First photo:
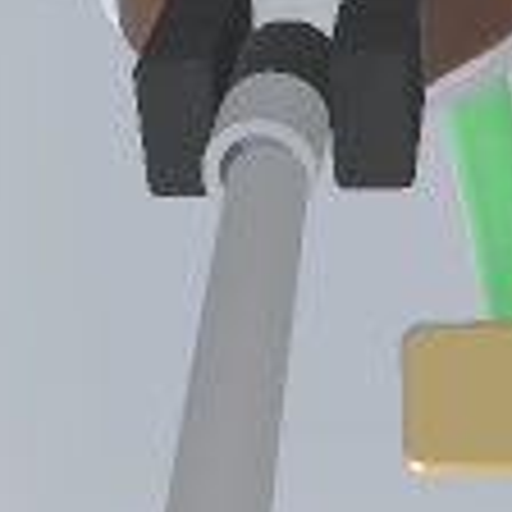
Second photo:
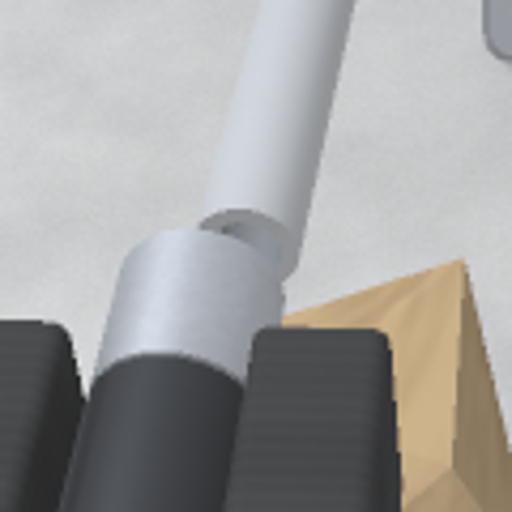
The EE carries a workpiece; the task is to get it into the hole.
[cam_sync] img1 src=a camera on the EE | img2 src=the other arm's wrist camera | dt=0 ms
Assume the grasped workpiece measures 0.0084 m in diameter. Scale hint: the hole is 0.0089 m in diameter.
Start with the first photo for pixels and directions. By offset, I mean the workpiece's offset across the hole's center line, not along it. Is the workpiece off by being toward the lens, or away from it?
Toward the lens, 3.3 mm.

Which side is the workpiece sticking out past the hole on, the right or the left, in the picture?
right

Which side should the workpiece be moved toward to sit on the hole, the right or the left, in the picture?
left

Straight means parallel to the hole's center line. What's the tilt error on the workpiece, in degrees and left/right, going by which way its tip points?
3° left

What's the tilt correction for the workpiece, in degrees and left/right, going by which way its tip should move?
3° right

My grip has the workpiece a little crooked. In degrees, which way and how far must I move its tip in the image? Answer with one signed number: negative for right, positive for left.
-3°
